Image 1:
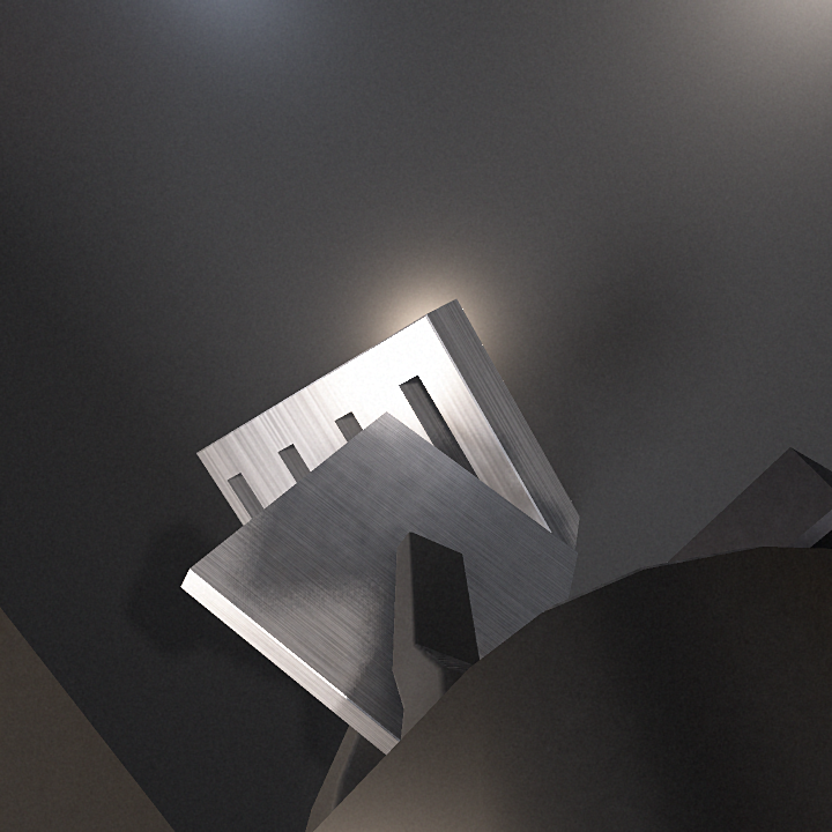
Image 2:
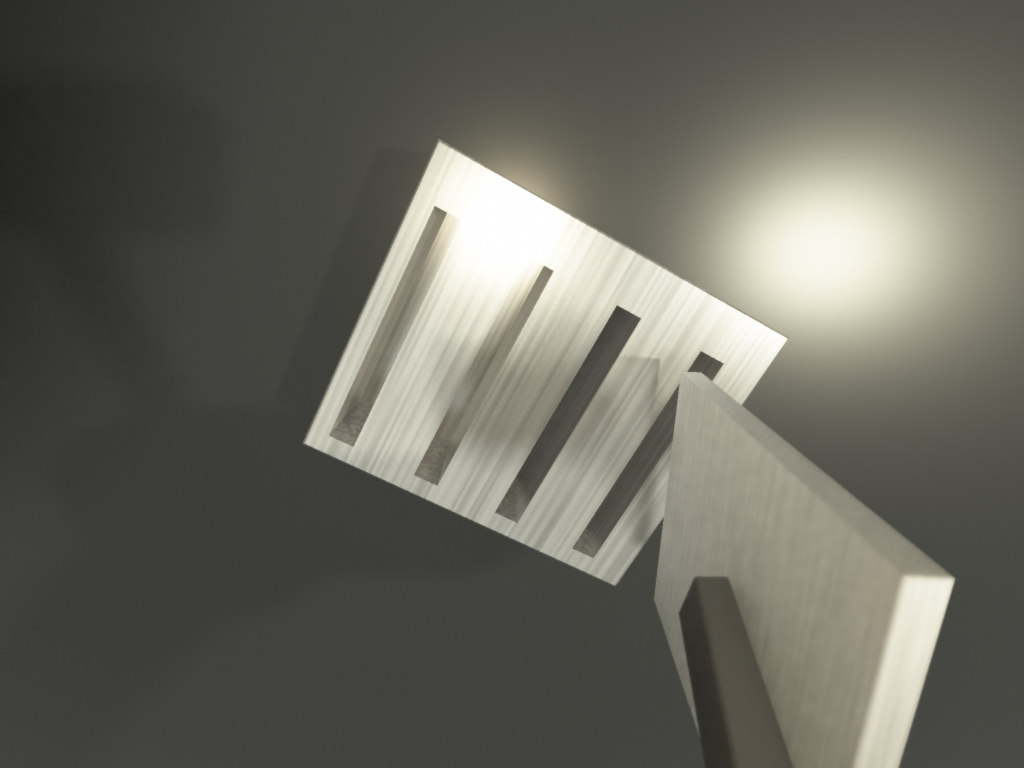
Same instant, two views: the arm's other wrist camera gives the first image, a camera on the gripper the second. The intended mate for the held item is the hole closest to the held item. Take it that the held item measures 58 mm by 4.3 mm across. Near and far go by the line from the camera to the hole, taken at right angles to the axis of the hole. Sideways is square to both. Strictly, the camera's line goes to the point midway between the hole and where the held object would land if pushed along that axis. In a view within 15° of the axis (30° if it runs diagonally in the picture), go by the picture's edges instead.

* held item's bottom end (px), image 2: [675, 493]

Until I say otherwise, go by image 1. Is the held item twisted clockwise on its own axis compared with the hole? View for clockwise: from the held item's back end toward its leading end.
no
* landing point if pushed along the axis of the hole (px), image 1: [484, 469]
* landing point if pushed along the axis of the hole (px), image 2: [663, 472]
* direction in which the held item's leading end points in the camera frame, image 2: [0.04, -0.27, 0.96]
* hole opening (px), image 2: [643, 461]

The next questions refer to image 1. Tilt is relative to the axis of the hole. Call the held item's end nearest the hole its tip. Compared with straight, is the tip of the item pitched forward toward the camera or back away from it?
The tip is pitched forward toward the camera.

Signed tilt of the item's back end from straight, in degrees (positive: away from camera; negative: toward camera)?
+2°
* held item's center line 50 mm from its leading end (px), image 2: [769, 661]
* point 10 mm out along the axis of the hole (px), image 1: [455, 492]
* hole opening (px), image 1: [464, 476]

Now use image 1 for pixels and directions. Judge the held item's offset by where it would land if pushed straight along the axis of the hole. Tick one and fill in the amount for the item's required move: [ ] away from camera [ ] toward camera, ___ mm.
Away from camera, 5 mm

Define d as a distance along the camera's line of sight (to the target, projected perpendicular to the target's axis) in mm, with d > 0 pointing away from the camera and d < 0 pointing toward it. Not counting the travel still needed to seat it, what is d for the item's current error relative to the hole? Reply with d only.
-5
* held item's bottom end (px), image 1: [475, 485]

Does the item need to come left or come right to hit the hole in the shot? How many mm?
Left, 4 mm

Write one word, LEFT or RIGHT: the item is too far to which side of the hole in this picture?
RIGHT
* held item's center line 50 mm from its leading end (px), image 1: [398, 612]
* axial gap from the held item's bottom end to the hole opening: 1.0 cm
